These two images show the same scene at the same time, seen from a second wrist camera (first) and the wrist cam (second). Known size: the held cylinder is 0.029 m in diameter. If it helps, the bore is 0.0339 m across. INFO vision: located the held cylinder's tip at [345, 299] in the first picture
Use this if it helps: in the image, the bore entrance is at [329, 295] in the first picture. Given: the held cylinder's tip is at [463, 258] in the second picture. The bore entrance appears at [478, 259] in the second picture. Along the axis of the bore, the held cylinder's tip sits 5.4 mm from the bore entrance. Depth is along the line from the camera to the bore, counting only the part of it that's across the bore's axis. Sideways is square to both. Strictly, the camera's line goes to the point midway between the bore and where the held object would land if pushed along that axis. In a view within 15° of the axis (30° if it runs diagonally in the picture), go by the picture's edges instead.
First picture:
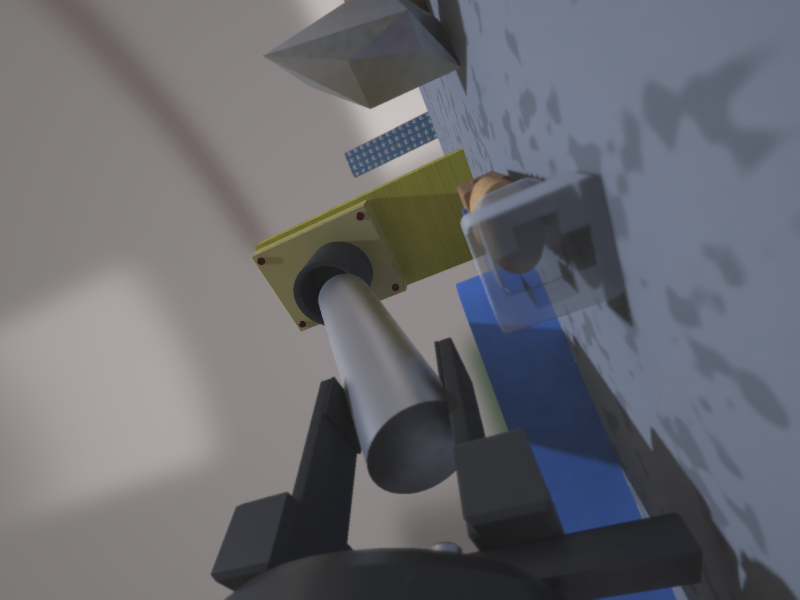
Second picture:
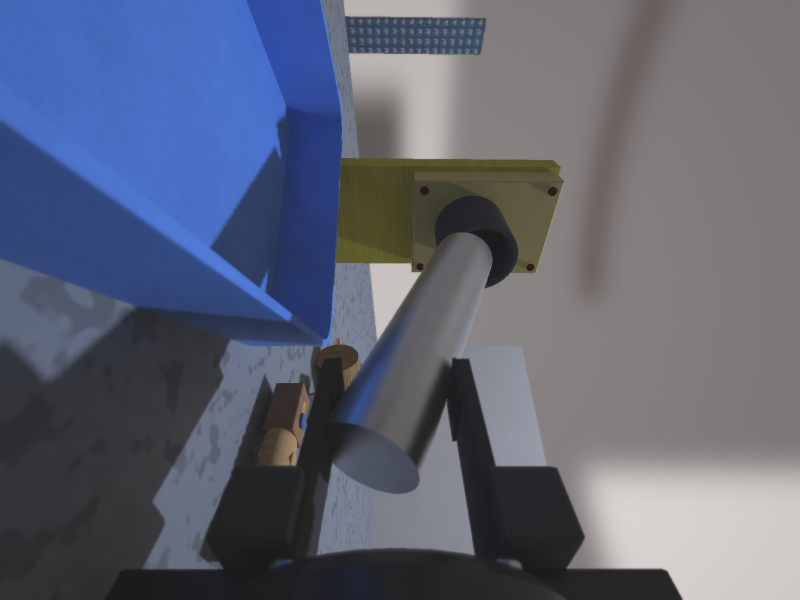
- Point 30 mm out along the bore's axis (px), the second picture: [490, 294]
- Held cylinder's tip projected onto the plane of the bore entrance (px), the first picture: [347, 294]
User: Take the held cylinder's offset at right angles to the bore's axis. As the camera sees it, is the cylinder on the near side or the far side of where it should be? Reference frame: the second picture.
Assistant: the near side
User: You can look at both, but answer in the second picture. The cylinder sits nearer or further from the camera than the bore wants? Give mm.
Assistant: Nearer, 7 mm.
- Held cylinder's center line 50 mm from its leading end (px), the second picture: [436, 315]
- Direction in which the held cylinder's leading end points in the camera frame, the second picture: [0.36, -0.55, 0.76]
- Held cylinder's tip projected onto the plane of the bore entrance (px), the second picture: [462, 253]
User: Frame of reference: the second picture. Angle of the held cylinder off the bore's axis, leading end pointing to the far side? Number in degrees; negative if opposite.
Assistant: 11
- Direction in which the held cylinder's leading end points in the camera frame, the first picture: [-0.31, -0.33, 0.89]
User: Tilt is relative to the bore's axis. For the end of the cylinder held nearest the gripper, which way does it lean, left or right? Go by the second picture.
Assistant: left
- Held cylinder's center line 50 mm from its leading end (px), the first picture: [365, 338]
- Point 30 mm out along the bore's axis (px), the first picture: [315, 322]
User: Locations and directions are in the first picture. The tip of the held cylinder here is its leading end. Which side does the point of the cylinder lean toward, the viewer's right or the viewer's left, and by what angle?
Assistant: The viewer's left, 16°
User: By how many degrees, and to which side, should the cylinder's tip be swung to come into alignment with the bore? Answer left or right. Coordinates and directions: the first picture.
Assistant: 16 degrees, right
